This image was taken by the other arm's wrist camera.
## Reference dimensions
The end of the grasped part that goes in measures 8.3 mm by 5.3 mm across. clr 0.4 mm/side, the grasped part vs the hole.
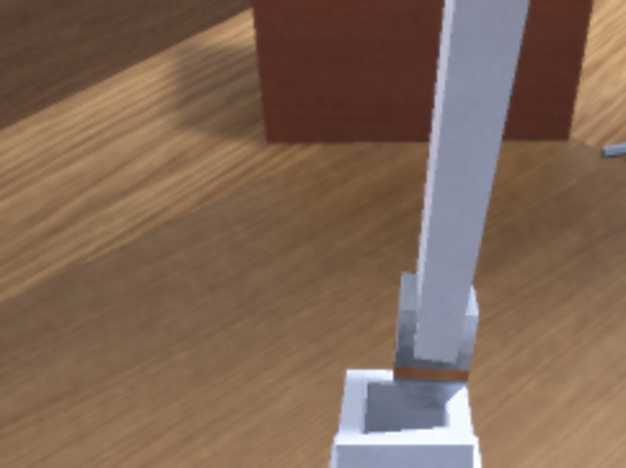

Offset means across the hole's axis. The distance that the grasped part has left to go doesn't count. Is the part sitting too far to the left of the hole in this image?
No
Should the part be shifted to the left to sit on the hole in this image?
Yes
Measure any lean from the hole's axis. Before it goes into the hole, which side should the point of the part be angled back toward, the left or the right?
It should be angled back toward the right.
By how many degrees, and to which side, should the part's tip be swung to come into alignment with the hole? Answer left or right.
7.1 degrees, right
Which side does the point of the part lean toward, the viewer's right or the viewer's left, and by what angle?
The viewer's left, 7.1°
